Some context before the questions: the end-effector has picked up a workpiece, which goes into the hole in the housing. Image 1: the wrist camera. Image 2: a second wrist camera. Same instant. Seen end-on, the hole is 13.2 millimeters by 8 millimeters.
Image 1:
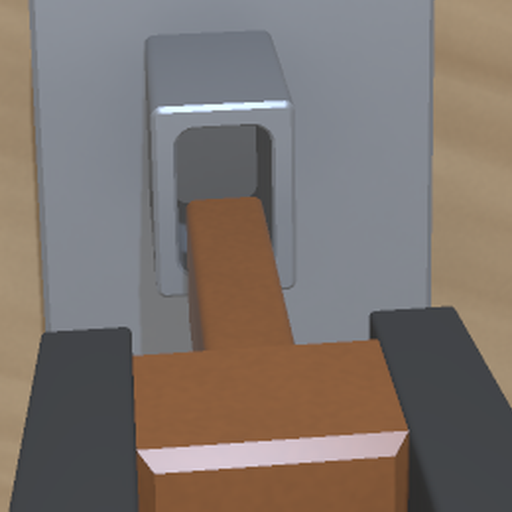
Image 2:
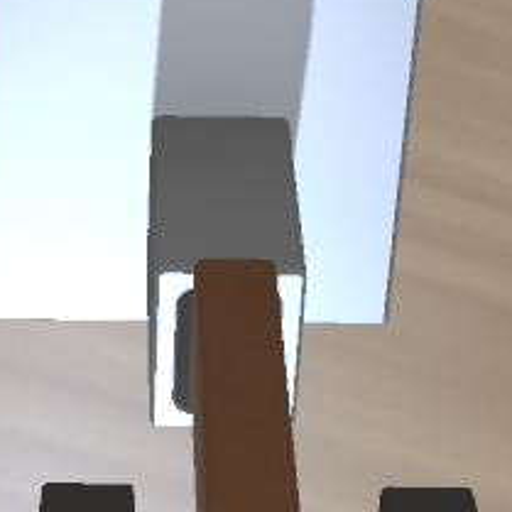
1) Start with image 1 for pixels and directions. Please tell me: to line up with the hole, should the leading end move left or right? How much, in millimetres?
Right, 1 mm
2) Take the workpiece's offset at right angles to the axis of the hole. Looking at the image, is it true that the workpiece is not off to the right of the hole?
Yes
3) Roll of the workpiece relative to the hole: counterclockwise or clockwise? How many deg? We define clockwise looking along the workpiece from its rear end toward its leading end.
0°
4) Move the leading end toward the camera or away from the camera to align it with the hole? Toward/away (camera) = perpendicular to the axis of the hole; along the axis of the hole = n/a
Toward
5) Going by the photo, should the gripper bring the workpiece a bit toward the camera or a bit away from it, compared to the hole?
A bit toward the camera, 5 mm.
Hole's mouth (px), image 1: (225, 202)
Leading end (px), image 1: (225, 262)
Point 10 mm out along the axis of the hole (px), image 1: (234, 254)
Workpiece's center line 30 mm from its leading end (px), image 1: (259, 462)
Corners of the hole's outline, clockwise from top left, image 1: (175, 130), (271, 125), (273, 271), (179, 276)
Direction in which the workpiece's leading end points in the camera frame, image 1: [-0.12, -0.25, 0.96]
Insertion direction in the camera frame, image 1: [-0.12, -0.25, 0.96]
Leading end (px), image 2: (232, 315)
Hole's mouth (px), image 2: (226, 352)
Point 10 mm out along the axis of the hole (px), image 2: (232, 447)
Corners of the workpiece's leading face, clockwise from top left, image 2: (194, 258), (276, 259), (268, 370), (189, 369)
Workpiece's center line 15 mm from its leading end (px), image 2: (242, 462)
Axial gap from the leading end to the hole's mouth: 1 mm
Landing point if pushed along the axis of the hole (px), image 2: (231, 305)
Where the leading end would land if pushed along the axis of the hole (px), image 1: (224, 256)
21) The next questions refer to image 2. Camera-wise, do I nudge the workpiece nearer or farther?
farther
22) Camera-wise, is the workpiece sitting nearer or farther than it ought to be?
nearer
